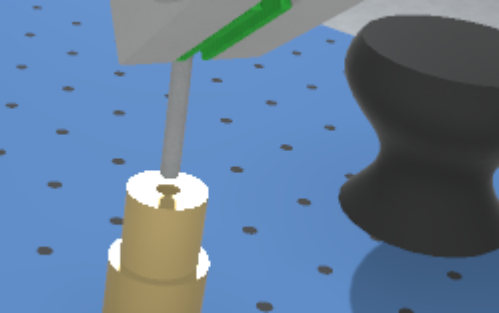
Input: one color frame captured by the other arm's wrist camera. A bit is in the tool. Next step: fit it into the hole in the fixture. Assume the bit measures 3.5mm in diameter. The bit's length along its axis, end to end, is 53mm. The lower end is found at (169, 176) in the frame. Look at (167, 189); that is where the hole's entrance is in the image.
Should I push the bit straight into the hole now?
Yes. It's lined up and straight, so guide it straight in.
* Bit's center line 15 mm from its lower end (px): (178, 97)
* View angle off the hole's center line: 63 degrees

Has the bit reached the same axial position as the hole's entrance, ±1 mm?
No
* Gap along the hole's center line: 2.5 mm
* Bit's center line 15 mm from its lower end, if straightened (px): (178, 97)
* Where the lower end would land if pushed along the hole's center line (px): (167, 188)
